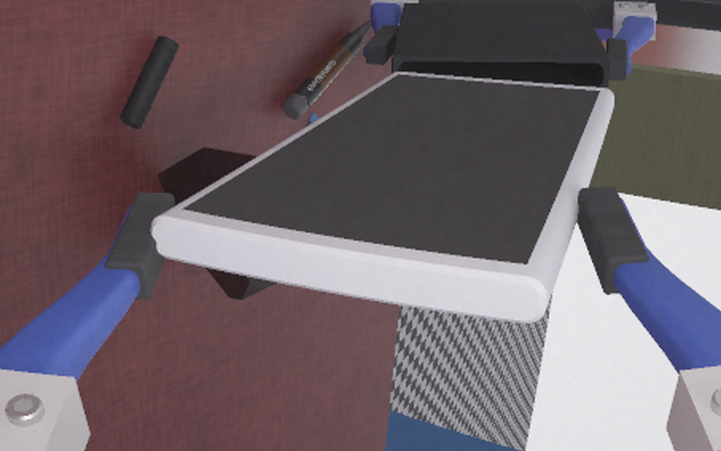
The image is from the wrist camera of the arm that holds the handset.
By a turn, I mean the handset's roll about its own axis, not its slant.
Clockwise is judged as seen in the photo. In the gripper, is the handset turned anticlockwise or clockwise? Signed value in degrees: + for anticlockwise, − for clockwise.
-2

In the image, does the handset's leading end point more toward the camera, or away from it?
Away

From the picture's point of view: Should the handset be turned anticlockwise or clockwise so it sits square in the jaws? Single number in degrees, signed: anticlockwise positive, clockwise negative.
+2

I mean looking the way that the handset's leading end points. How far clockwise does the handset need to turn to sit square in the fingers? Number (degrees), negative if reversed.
-2

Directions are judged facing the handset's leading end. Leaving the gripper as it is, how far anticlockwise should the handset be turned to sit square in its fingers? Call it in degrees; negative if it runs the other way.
-2
